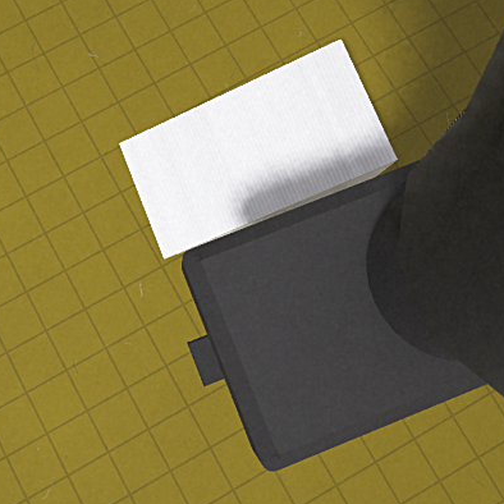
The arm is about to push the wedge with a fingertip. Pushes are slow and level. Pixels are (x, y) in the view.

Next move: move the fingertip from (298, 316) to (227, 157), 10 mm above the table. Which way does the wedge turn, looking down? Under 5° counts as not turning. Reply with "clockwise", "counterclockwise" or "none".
clockwise
